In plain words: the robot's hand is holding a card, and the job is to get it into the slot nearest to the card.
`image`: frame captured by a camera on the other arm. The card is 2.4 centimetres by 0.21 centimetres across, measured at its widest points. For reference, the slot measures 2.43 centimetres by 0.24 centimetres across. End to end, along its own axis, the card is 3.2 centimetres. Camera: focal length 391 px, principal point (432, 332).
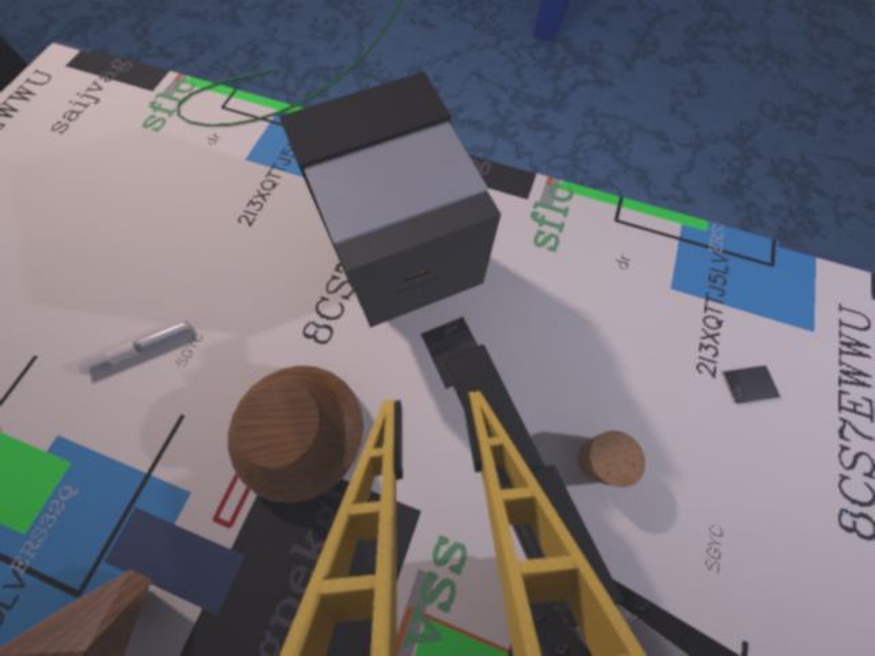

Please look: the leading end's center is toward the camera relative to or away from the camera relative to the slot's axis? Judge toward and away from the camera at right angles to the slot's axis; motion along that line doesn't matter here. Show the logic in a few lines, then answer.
Leading end at (441, 325), slot at (417, 286)
Gap along the axis ≈ 27.6 mm
Pushed straight in, it lands at (421, 282)
Its miss has a component of 2.2 px toward the camera
Scale that way ≈ 0.81 px/mm
Offset = 2.2 / 0.81 = 2.7 mm
=> Toward
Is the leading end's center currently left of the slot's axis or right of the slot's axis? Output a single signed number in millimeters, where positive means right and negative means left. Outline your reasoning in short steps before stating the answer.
Leading end at (441, 325), slot at (417, 286)
Gap along the axis ≈ 27.6 mm
Pushed straight in, it lands at (421, 282)
Its miss has a component of 5.0 px right
Scale that way ≈ 1.84 px/mm
Offset = 5.0 / 1.84 = 2.7 mm
=> 2.7
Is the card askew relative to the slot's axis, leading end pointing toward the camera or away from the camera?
Away
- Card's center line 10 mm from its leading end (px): (449, 341)
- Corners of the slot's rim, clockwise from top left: (396, 293), (438, 277), (437, 279), (397, 295)
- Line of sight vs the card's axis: 65°
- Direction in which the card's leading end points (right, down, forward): [-0.39, -0.82, 0.42]
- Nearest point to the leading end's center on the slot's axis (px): (437, 329)
